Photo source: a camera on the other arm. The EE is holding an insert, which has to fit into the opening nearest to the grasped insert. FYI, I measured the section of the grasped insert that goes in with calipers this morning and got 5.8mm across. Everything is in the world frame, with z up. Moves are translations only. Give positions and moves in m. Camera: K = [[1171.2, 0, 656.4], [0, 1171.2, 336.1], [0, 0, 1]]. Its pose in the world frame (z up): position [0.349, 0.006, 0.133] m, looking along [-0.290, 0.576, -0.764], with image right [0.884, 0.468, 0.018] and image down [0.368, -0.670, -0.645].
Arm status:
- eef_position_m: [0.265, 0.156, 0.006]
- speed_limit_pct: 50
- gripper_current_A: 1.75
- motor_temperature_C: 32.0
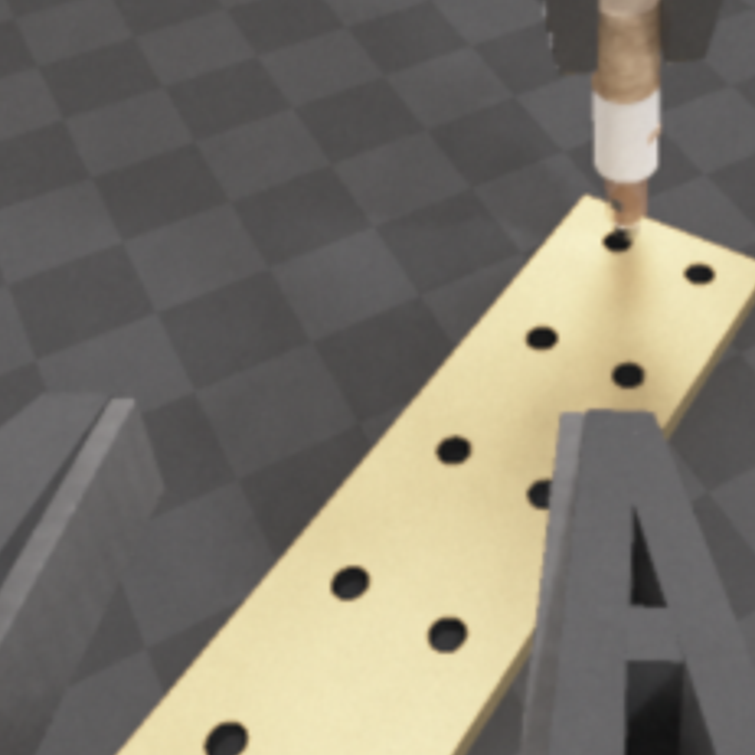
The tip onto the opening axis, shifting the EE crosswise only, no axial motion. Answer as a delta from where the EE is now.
[0.000, -0.004, 0.000]
